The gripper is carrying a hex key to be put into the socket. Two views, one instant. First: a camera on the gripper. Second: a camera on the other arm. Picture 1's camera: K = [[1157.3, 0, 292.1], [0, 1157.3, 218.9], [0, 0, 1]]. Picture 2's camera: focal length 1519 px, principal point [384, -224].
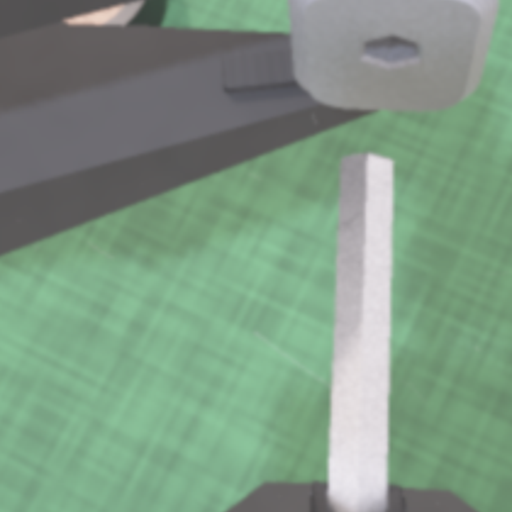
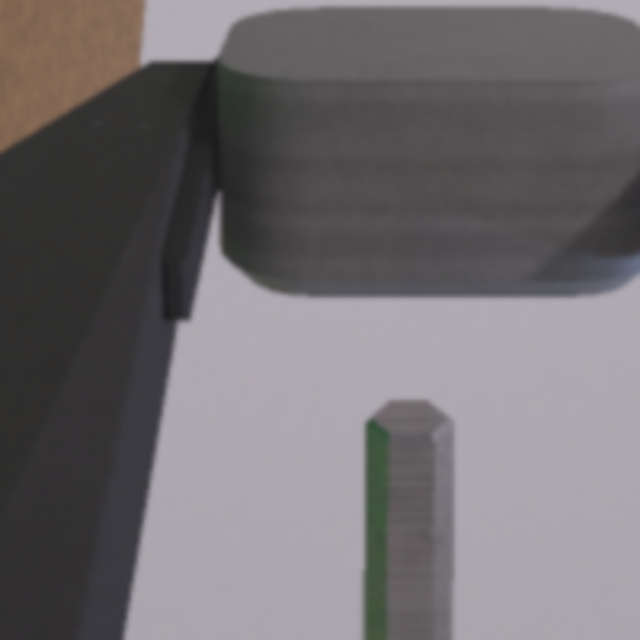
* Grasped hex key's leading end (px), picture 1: [366, 162]
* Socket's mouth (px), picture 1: [391, 52]
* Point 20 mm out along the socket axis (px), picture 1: [384, 214]
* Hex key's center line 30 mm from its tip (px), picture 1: [358, 422]
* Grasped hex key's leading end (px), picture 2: [409, 417]
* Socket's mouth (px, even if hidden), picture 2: [453, 245]
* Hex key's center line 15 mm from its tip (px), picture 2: [408, 605]
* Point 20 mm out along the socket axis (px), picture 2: [453, 497]
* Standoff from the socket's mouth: 12.5 mm
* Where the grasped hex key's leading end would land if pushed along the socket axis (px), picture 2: [410, 256]
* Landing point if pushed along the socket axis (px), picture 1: [371, 65]
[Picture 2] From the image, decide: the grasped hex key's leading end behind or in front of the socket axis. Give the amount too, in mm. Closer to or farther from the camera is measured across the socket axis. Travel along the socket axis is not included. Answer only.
In front, 2.4 mm
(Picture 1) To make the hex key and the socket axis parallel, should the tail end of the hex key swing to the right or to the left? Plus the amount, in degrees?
Left, 1 deg
